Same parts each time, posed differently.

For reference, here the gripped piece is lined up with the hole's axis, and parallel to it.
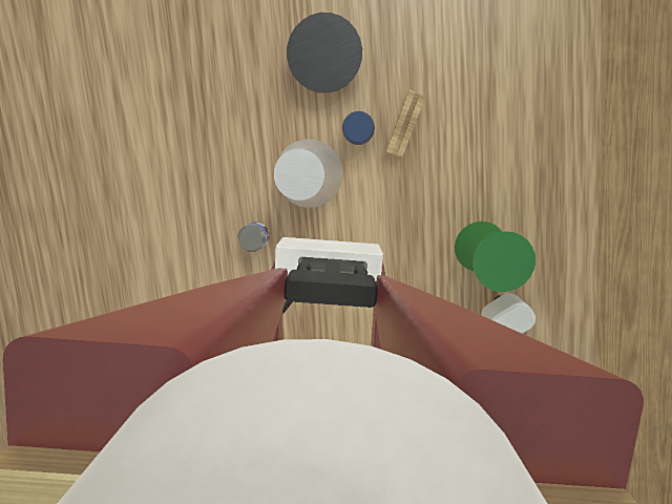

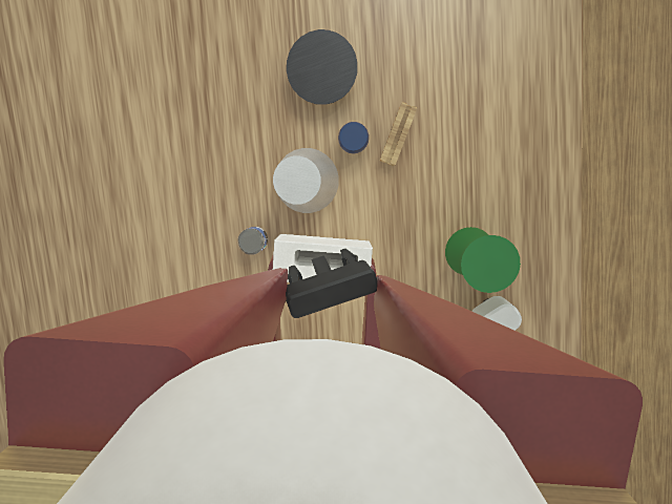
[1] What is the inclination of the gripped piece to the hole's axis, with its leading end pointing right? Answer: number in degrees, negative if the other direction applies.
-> -9.4
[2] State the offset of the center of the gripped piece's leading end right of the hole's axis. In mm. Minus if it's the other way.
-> -2.5
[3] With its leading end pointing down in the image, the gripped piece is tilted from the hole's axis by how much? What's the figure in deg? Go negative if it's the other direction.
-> -5.8
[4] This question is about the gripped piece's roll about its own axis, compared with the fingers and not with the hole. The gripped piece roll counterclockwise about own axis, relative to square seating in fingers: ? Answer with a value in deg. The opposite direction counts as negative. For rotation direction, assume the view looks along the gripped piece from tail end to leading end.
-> 20.5
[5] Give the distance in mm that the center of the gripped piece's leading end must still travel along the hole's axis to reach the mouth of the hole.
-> Unclear from nearly end-on: roughly 3 to 28 mm. A look from the side would help.
